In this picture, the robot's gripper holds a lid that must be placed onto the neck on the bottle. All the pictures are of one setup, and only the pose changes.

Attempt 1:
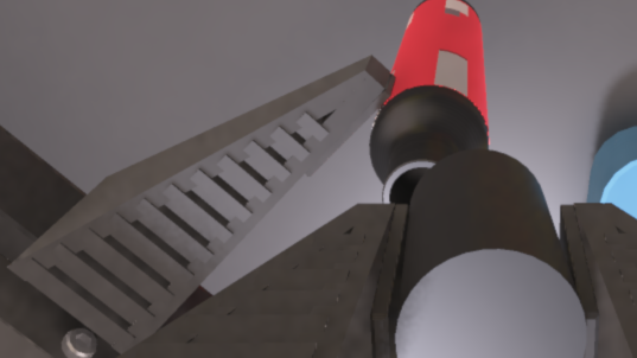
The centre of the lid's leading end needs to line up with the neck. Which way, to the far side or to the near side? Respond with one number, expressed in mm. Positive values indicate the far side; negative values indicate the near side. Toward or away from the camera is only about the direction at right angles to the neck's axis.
+3

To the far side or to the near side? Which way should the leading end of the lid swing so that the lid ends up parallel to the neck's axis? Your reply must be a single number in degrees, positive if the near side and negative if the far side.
+4

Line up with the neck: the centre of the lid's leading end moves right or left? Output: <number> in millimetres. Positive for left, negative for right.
+7
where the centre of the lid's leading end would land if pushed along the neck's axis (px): (477, 179)

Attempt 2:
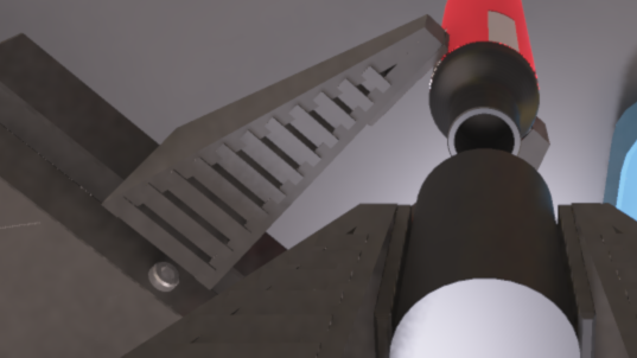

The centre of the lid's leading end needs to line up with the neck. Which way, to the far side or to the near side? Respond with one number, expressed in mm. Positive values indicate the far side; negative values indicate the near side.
0

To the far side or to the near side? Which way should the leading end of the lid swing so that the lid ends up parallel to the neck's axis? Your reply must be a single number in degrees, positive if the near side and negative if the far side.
0

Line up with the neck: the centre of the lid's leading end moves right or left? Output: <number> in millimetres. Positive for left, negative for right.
0
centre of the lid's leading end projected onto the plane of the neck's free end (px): (484, 141)
